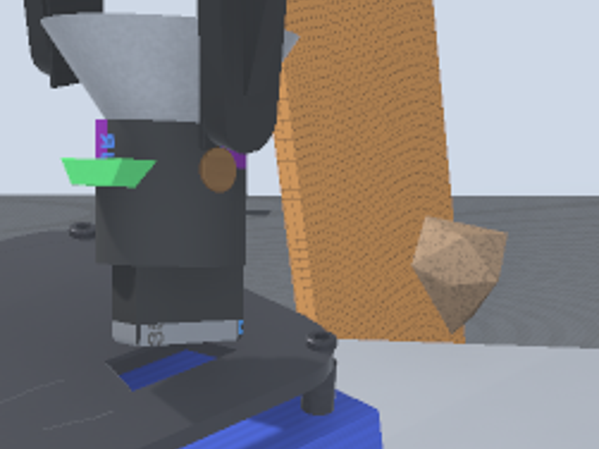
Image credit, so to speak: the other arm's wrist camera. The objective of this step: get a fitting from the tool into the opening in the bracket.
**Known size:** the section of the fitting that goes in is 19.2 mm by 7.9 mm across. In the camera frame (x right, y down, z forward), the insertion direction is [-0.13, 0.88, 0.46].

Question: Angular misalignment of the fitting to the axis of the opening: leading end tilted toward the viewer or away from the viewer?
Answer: toward
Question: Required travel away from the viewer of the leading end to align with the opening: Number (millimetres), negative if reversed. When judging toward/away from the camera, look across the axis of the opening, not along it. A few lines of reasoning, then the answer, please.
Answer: Leading end at [171, 340], opening at [168, 357]
Gap along the axis ≈ 5.0 mm
Pushed straight in, it lands at [171, 372]
Its miss has a component of 15.6 px toward the viewer
Scale that way ≈ 3.25 px/mm
Offset = 15.6 / 3.25 = 4.8 mm
=> +4.8
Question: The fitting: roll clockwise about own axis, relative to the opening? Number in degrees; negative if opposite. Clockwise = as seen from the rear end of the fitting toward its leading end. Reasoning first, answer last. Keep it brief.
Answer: Across its leading end, its midline runs from [120, 344] to [220, 337]
Matched to the opening, that would run from [120, 344] to [219, 337]
So it's rolled about 1° clockwise
=> +1
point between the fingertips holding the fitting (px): [150, 111]
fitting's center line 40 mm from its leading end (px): [172, 44]
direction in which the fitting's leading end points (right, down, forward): [-0.03, 0.99, 0.12]
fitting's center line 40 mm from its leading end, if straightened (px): [174, 55]
